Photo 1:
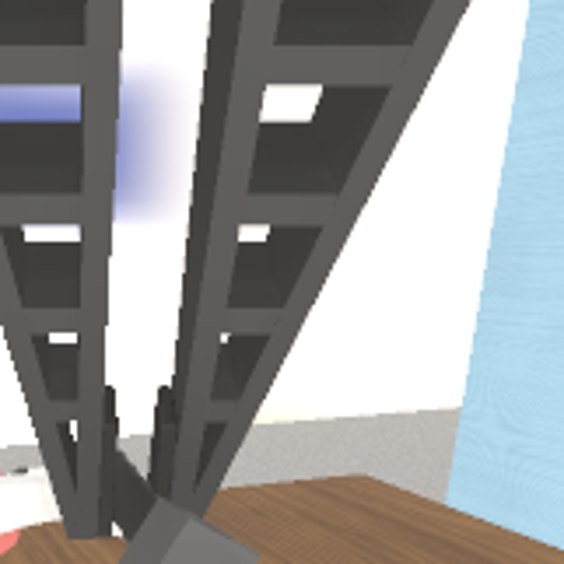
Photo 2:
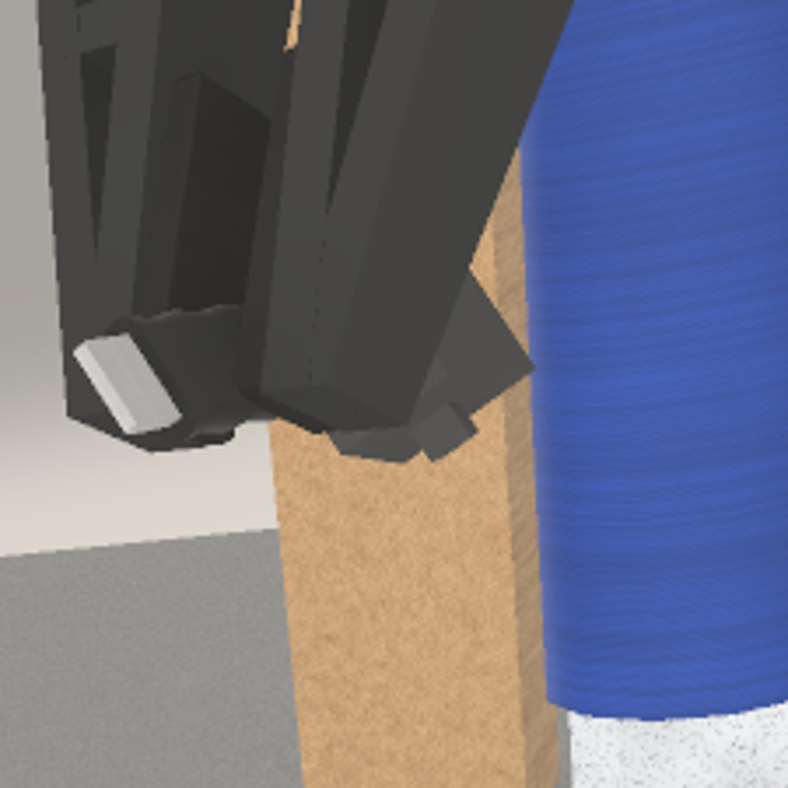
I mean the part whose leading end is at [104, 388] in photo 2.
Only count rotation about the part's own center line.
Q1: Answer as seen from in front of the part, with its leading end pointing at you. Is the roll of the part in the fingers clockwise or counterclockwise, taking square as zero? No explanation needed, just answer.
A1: Counterclockwise
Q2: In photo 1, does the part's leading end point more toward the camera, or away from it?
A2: Away
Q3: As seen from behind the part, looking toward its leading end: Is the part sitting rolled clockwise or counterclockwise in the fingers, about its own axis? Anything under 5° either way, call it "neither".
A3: Clockwise
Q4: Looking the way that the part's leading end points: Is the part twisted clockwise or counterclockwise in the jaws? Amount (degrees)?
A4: Clockwise, 30.3°
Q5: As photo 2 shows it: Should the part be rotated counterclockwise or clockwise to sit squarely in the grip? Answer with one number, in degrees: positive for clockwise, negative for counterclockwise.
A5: +30.3
